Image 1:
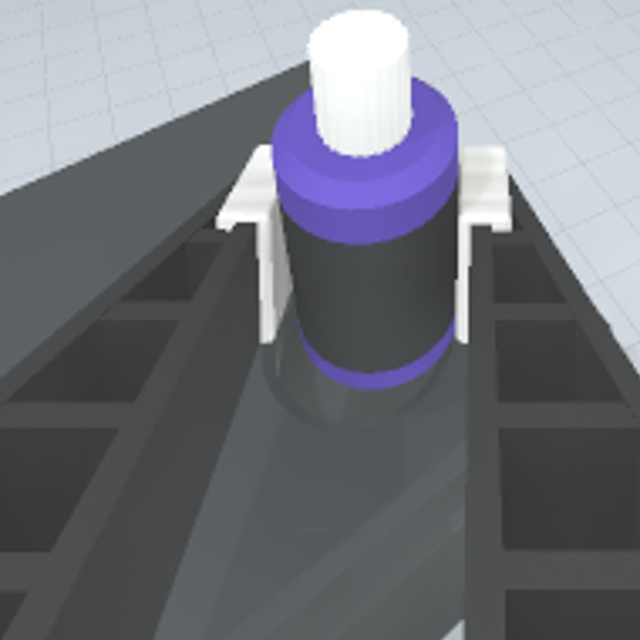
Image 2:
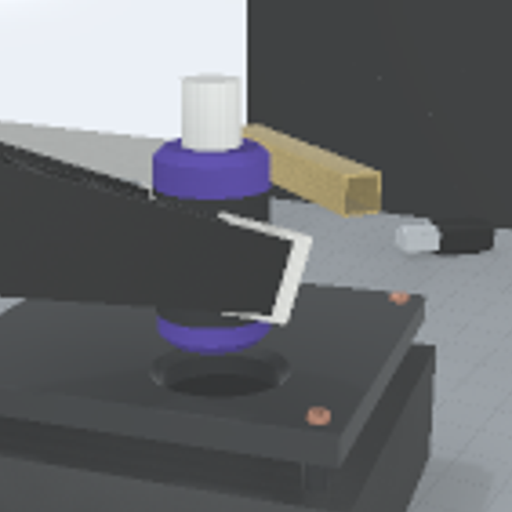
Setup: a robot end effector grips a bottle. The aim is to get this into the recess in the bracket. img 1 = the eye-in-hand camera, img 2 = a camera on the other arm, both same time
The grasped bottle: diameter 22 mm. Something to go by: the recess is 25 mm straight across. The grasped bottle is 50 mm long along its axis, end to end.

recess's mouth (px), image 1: (359, 329)
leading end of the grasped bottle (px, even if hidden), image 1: (381, 318)
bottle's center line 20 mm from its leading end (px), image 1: (373, 223)
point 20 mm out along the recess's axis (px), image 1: (350, 241)
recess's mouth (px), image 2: (220, 368)
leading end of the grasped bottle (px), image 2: (214, 337)
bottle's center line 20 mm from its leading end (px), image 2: (212, 238)
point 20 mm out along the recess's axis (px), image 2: (219, 274)
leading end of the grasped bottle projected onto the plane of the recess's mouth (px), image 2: (214, 379)
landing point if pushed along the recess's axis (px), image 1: (384, 355)
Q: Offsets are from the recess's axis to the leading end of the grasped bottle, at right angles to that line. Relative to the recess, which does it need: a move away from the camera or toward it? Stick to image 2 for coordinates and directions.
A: away
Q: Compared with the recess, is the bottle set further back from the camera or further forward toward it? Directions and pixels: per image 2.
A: Further forward
